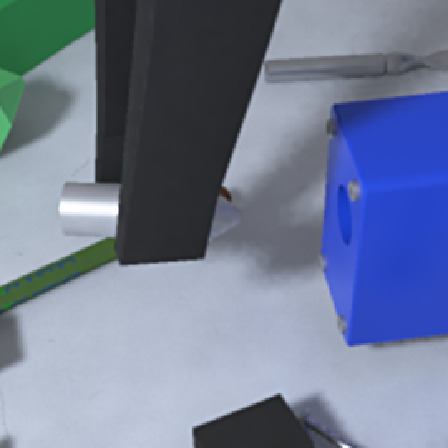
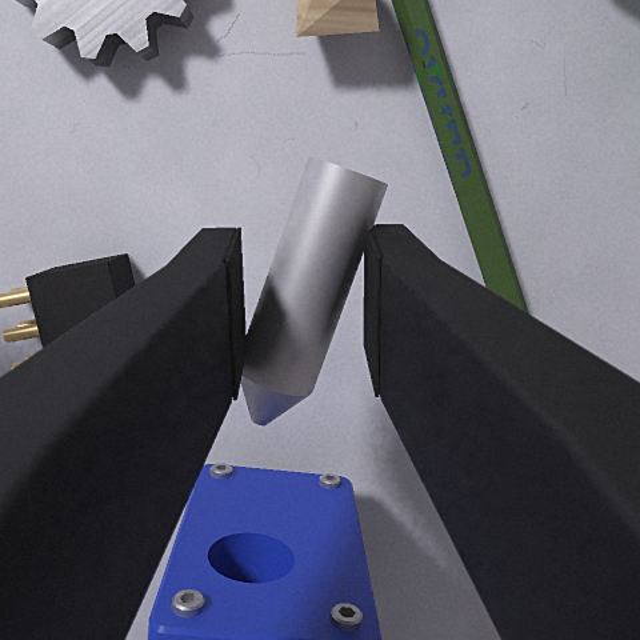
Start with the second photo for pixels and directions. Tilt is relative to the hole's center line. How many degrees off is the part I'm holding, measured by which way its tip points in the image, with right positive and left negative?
-13.0°
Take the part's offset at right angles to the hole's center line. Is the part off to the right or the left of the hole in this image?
The left
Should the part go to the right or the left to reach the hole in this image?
The right
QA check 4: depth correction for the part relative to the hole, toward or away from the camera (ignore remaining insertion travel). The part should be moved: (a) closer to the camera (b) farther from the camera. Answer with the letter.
b
